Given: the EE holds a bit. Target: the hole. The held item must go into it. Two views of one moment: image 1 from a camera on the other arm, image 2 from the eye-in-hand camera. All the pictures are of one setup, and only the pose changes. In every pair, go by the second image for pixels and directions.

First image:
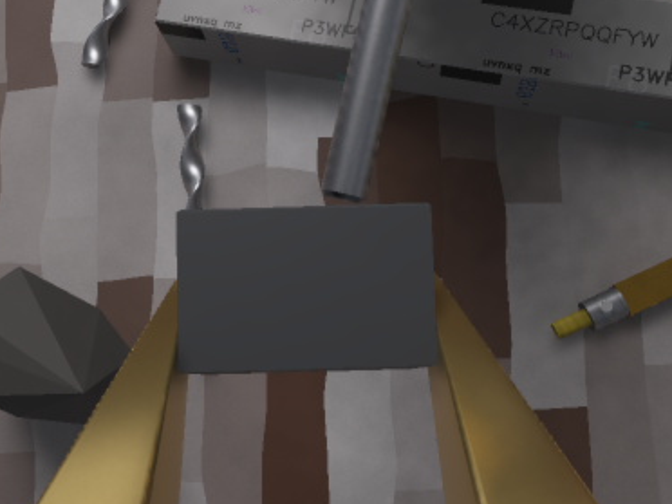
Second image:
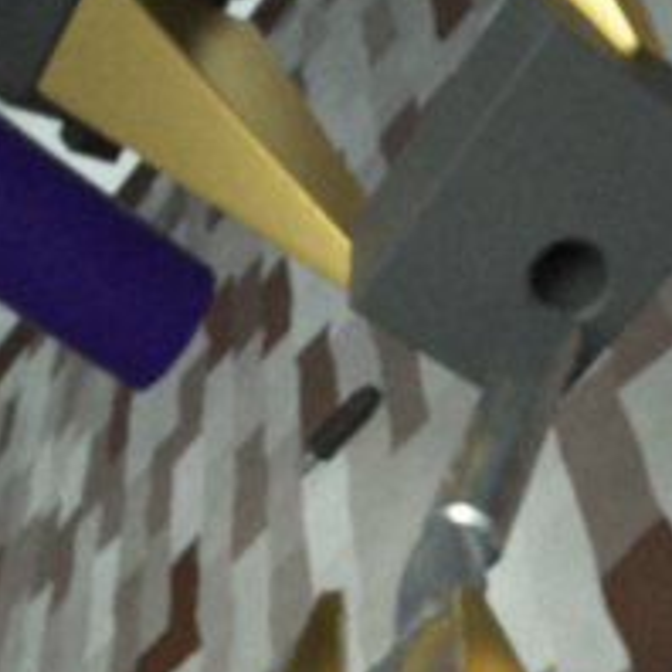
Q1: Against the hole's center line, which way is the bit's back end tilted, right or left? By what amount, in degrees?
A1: left, 18°
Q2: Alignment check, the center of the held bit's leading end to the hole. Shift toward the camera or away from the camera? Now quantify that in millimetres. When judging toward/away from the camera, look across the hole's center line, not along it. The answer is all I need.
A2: toward, 3.0 mm
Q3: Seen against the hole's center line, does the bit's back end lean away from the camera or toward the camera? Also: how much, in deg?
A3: away, 1°
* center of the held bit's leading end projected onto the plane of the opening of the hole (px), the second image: x=542, y=312

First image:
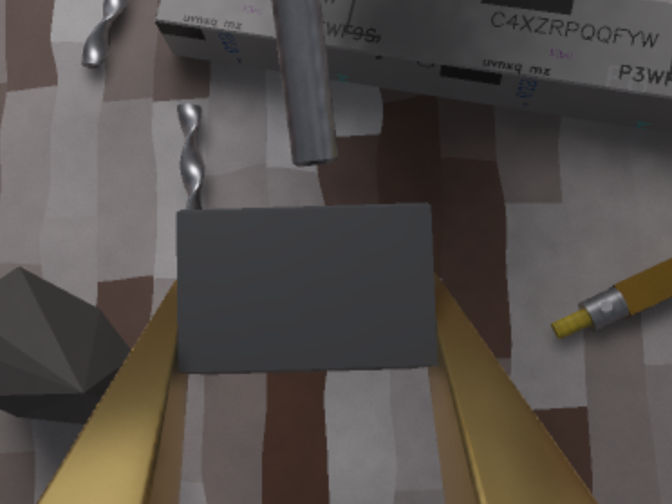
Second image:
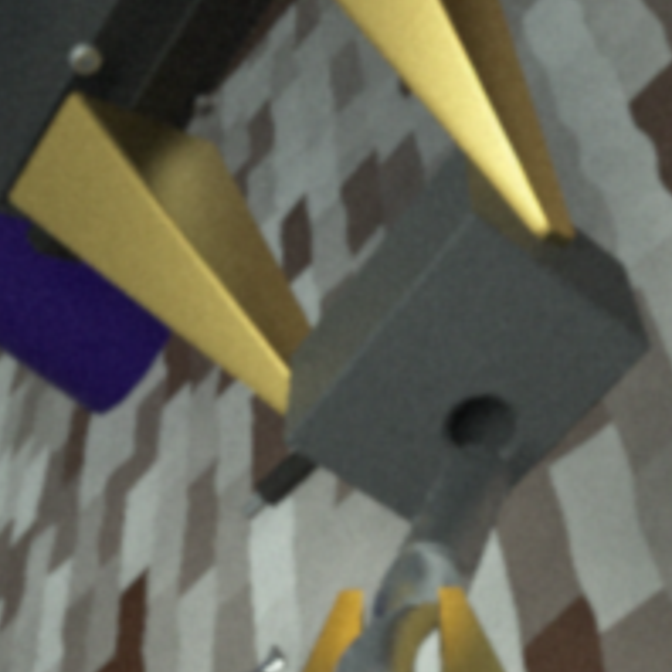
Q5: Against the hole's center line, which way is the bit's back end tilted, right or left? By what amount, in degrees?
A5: left, 9°
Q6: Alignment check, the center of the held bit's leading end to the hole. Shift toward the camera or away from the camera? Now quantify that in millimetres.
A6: away, 0.9 mm
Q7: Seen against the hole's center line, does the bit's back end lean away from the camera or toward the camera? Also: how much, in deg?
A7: toward, 17°
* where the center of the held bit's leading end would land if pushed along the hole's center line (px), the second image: x=472, y=426

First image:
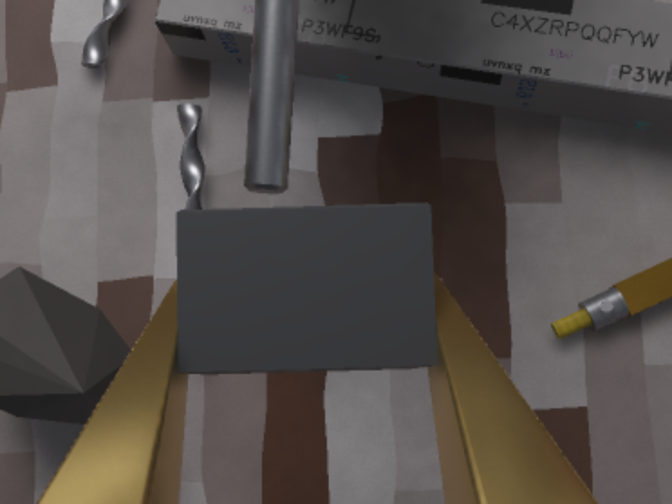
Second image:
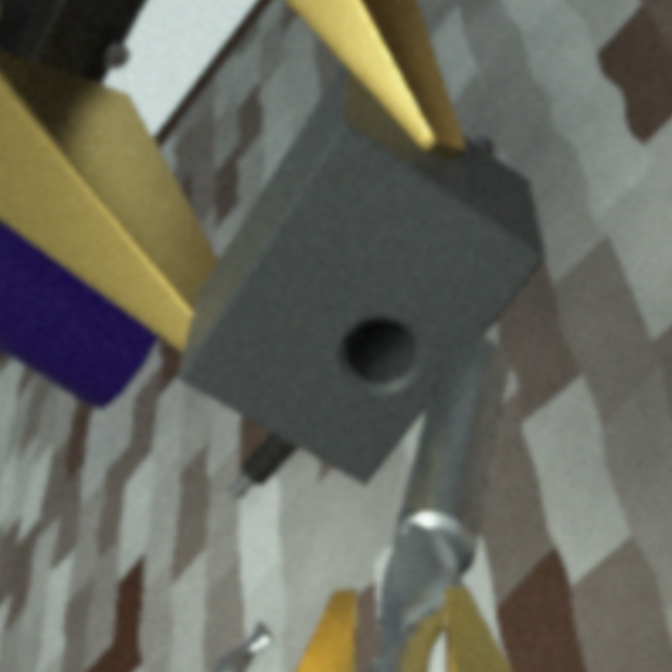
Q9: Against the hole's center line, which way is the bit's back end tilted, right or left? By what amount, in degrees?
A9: left, 9°
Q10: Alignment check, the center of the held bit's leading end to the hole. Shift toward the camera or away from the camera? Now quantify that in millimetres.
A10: away, 3.0 mm
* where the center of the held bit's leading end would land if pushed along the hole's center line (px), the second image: x=470, y=328

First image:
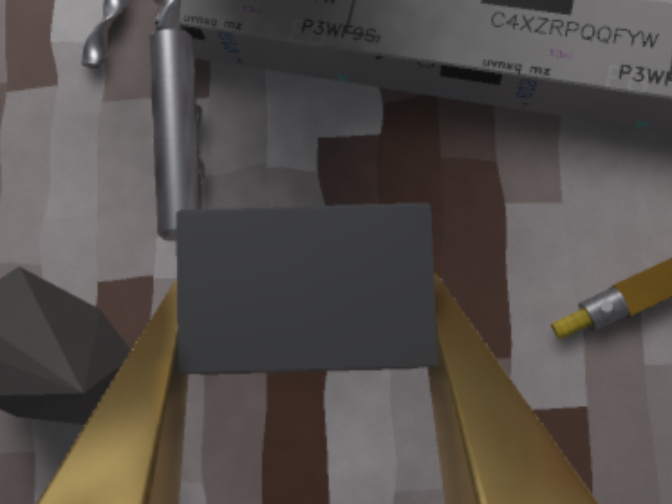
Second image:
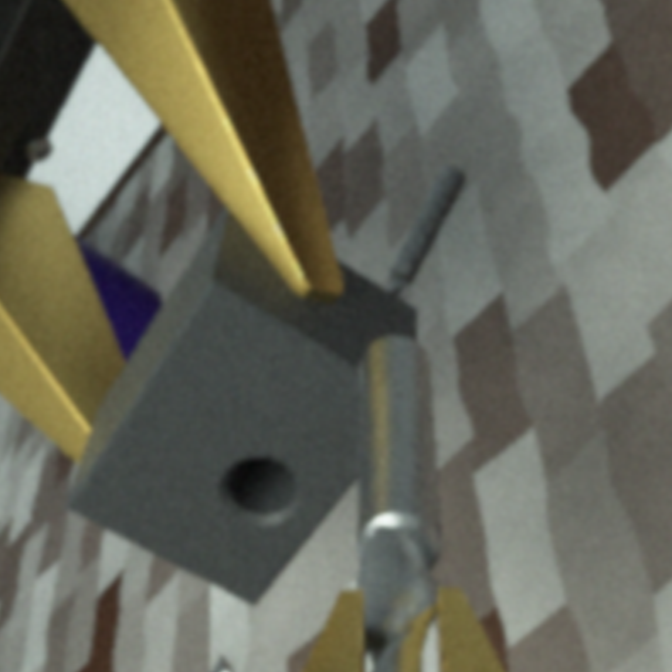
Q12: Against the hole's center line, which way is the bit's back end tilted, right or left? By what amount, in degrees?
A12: right, 1°
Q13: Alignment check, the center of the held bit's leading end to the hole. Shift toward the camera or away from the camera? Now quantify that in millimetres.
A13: away, 21.0 mm
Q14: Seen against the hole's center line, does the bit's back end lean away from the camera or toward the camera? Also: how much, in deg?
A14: toward, 2°
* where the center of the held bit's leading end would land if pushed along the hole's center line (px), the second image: x=395, y=363

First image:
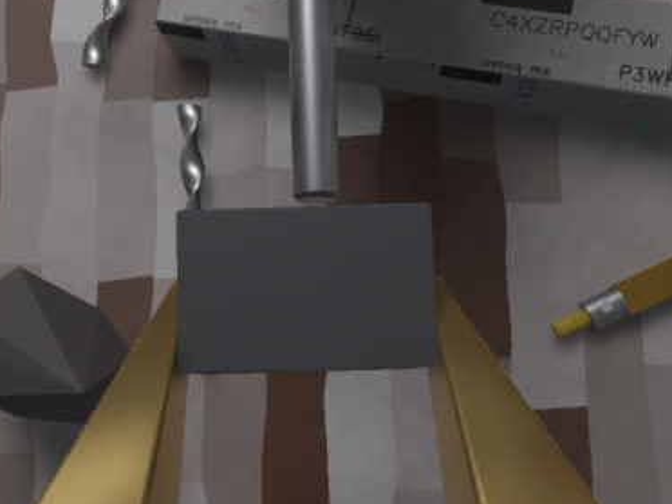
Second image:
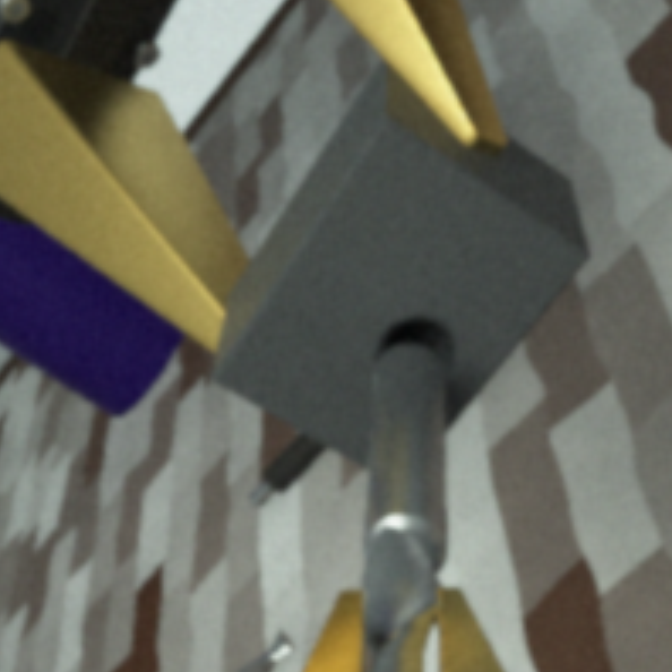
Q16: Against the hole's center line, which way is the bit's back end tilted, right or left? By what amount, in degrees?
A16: left, 1°
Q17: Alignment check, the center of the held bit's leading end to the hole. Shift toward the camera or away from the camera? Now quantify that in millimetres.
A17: away, 0.6 mm
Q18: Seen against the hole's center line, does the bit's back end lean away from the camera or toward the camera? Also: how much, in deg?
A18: toward, 1°
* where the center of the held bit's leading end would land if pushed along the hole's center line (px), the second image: x=408, y=352

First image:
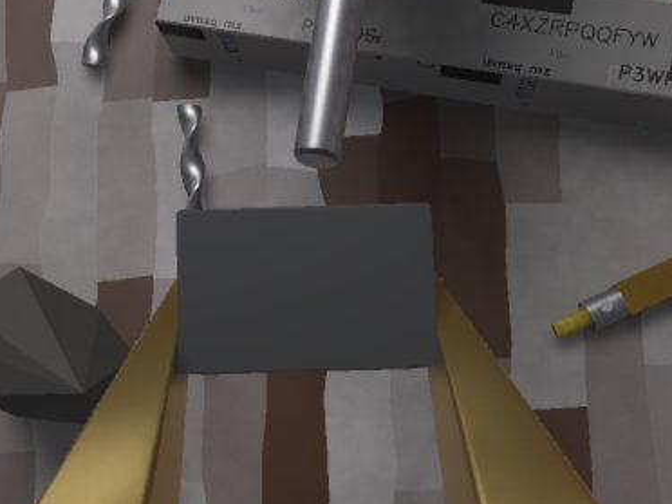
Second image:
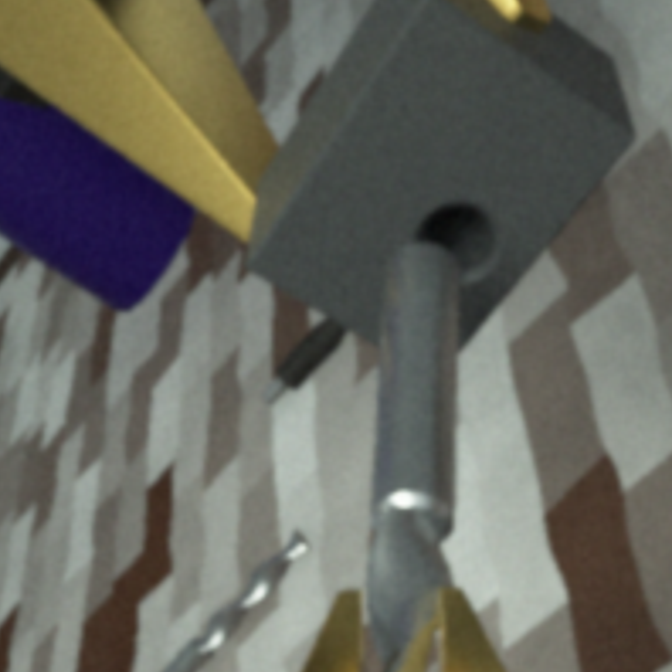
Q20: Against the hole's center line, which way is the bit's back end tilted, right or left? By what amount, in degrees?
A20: left, 3°
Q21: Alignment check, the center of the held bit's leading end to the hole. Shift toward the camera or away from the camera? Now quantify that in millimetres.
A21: away, 3.1 mm
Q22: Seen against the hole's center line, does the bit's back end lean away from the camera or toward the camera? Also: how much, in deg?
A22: away, 11°
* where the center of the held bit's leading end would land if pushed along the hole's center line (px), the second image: x=421, y=223
